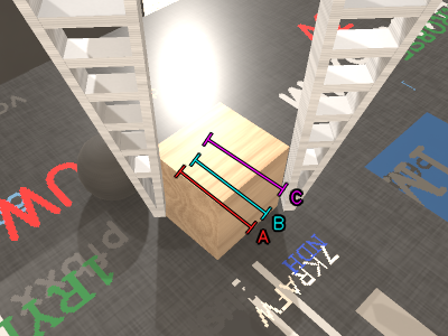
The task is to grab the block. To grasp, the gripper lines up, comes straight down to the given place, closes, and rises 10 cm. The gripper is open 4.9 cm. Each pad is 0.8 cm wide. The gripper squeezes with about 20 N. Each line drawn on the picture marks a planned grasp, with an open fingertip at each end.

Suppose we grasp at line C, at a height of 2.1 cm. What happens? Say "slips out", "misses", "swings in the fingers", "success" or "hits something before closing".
success
